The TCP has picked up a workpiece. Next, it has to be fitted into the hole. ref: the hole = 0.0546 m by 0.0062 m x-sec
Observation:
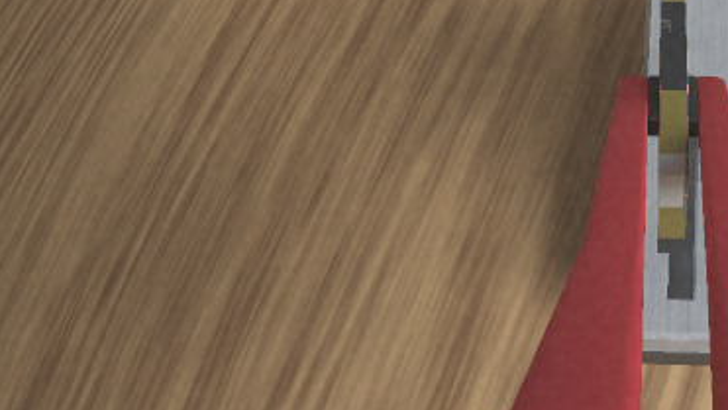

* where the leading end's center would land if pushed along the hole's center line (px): (669,170)

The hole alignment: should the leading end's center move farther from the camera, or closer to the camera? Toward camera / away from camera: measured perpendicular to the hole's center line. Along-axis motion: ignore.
closer

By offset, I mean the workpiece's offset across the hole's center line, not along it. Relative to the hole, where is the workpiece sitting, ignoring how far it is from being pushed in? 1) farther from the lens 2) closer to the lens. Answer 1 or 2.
1

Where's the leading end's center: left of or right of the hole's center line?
left
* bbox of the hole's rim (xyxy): [667, 95, 697, 298]

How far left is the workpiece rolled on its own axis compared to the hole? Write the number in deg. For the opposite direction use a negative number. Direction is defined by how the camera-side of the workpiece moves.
-1

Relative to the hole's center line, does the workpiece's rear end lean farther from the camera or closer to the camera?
farther
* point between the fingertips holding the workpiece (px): (672,83)
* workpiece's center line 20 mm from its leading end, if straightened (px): (672,114)
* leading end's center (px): (670,150)
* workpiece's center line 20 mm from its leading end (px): (672,103)
